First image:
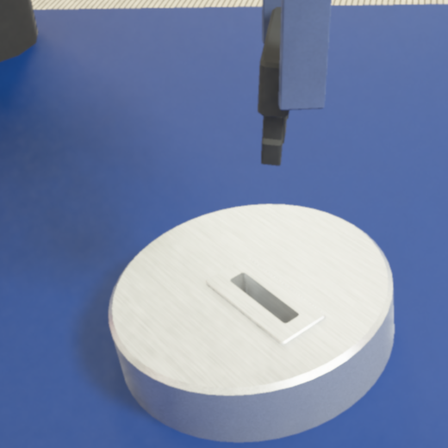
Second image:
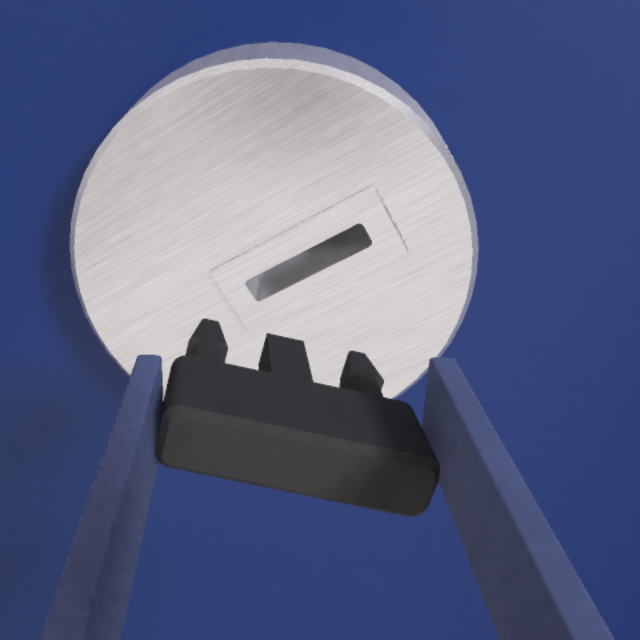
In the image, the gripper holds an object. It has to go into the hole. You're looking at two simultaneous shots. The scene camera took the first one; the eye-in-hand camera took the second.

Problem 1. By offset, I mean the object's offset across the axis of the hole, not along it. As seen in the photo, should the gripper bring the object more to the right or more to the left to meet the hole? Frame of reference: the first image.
It should bring it more to the left.
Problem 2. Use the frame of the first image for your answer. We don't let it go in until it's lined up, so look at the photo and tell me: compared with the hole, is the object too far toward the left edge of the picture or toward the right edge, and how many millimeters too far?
Toward the right edge, 10.5 mm
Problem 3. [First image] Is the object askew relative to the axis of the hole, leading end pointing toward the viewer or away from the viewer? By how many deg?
5° away
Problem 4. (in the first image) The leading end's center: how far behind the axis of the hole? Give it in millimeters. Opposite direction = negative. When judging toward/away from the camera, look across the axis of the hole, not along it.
+4.7
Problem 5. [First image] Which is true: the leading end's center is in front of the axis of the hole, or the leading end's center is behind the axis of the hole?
Behind
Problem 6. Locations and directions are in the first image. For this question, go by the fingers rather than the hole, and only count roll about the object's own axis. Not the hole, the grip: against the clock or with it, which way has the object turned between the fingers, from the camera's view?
with
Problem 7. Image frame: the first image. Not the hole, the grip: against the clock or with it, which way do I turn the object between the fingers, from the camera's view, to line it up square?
against
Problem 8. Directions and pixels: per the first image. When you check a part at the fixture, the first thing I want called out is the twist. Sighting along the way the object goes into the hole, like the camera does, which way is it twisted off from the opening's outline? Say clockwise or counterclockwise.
clockwise
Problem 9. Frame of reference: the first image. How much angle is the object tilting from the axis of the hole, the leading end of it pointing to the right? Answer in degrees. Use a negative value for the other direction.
-8
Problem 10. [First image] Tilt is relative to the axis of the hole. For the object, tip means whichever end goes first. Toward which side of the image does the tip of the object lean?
Left
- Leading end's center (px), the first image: x=275, y=138
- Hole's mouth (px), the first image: x=263, y=296
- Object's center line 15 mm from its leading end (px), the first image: x=277, y=97
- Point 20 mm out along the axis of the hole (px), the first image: x=257, y=251
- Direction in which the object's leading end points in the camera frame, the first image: [-0.10, 0.78, 0.62]
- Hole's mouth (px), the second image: x=307, y=263
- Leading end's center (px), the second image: x=280, y=351
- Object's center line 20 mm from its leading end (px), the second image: x=289, y=406
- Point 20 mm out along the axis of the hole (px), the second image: x=306, y=301
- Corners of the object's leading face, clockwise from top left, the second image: x=201, y=317, x=367, y=353, x=357, y=384, x=194, y=349
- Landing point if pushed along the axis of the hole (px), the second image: x=291, y=221
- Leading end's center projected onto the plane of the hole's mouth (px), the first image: x=292, y=284
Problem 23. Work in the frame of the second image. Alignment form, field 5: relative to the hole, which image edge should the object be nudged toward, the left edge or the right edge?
Right edge
